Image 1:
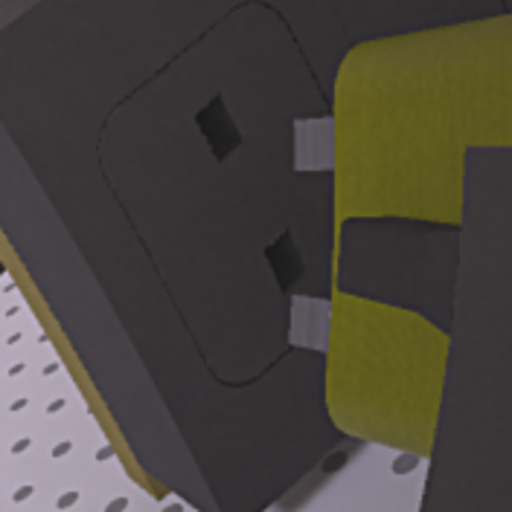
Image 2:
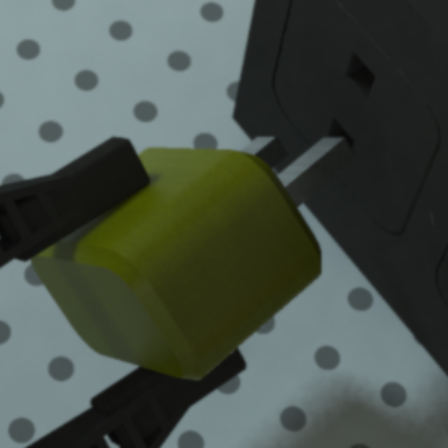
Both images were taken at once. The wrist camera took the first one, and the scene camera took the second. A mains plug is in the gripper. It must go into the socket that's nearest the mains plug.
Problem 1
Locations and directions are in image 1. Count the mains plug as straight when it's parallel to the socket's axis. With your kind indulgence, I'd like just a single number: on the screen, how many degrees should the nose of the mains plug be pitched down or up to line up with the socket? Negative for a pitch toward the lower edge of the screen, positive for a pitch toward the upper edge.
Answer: +4°
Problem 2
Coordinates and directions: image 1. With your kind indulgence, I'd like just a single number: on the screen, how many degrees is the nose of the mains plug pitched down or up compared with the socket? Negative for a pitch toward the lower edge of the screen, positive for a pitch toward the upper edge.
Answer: -4°
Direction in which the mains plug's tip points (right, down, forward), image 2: [0.74, -0.57, 0.35]
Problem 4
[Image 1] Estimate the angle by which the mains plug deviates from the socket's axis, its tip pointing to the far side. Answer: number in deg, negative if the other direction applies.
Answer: -5
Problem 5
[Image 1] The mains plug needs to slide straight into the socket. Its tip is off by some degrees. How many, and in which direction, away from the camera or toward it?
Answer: 5 degrees, toward the camera.
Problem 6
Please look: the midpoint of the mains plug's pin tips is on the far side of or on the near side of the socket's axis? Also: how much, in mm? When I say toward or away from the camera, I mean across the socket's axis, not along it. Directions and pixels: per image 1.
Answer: 2.9 mm to the far side
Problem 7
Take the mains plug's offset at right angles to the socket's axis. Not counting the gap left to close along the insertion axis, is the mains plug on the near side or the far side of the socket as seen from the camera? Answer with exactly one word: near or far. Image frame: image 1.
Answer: far
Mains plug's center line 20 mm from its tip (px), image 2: (220, 216)
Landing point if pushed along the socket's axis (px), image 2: (344, 121)
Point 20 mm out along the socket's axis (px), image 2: (255, 170)
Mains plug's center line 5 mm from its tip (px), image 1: (328, 233)
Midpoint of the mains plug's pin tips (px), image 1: (302, 232)
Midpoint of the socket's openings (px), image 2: (350, 109)
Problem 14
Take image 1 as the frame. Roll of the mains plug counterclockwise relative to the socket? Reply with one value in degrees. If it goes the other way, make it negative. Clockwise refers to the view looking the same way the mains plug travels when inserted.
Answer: -35
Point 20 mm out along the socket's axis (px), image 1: (348, 209)
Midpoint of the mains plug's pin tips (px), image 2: (307, 145)
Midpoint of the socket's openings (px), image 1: (256, 196)
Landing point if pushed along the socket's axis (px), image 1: (268, 225)
